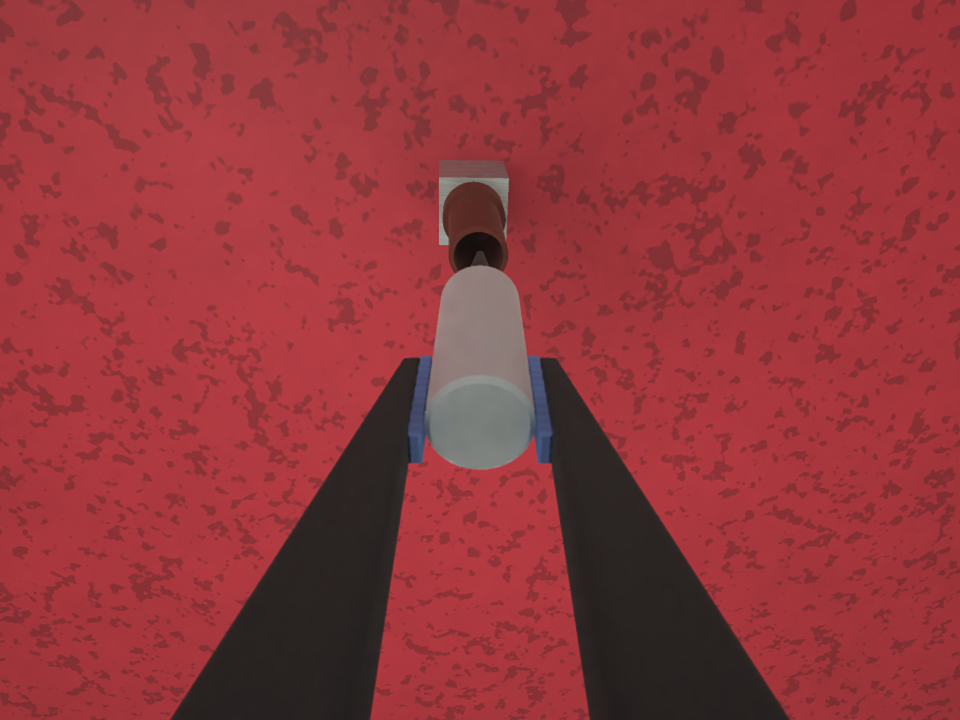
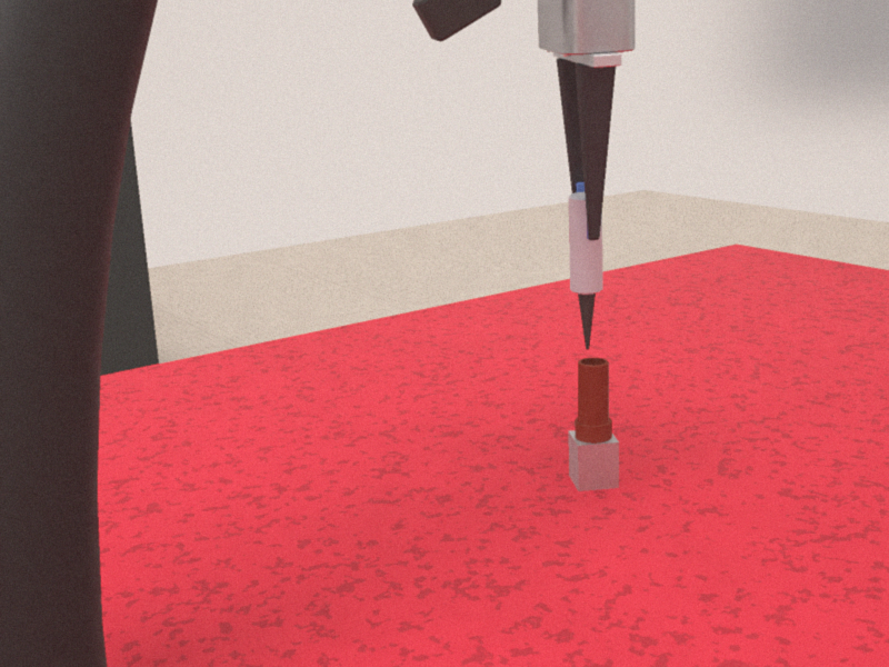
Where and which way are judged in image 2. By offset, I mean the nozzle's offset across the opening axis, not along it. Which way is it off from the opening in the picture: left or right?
Left
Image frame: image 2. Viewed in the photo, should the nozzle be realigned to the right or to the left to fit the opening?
Right
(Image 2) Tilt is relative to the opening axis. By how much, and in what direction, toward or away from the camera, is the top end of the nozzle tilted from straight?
3° toward the camera
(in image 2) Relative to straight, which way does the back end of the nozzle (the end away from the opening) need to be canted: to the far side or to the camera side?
Far side
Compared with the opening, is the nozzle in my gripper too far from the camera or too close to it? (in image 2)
It's too close to the camera.
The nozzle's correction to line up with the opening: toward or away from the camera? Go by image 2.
Away
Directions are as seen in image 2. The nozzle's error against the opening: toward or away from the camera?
Toward
